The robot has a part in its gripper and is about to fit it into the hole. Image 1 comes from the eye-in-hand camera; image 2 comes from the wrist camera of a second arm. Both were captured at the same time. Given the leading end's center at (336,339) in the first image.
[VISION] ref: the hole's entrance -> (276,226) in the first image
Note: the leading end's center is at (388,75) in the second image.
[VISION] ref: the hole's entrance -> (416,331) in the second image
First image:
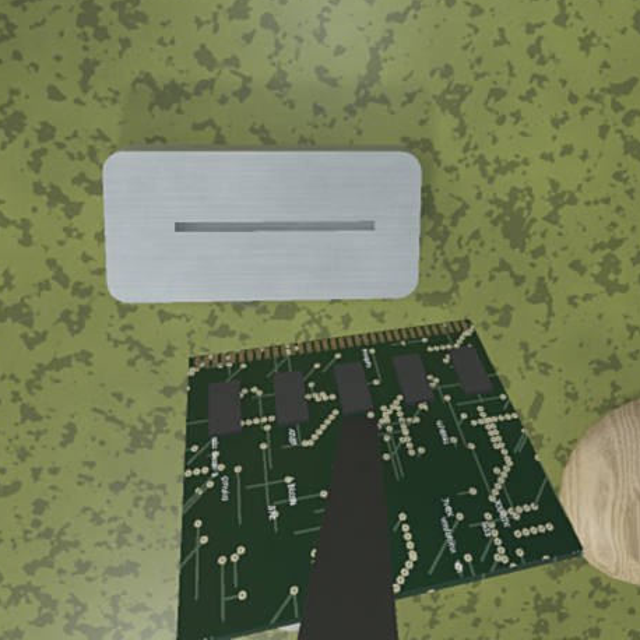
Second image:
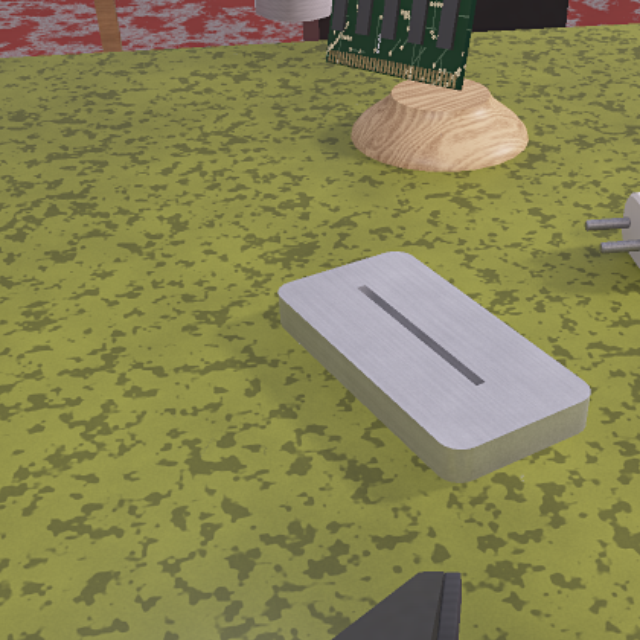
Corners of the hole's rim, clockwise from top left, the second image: (356,287), (365,284), (485,382), (476,385)
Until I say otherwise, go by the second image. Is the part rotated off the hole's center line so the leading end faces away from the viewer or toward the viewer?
Toward
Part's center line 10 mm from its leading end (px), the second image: (393,39)
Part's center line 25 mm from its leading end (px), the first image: (355,423)
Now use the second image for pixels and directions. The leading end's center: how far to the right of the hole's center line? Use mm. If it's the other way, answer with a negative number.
-9.5
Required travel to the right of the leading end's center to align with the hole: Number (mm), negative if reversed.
9.5
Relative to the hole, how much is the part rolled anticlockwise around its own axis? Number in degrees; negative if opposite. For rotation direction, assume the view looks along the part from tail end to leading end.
1
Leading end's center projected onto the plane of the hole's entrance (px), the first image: (334,232)
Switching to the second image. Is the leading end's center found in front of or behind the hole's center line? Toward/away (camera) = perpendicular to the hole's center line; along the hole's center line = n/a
Behind
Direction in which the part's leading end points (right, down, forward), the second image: [-0.15, 0.91, 0.38]
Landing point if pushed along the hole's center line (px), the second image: (389,302)
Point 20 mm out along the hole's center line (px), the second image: (417,279)
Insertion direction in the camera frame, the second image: [-0.01, 0.77, 0.64]
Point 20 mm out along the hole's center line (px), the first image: (271,246)
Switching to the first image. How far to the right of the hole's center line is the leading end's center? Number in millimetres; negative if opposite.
21.4
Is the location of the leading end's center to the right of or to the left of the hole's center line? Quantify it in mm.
21.4 mm right
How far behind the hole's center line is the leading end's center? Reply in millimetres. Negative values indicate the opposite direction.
0.3
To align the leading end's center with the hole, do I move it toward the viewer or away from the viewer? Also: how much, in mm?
0.3 mm toward
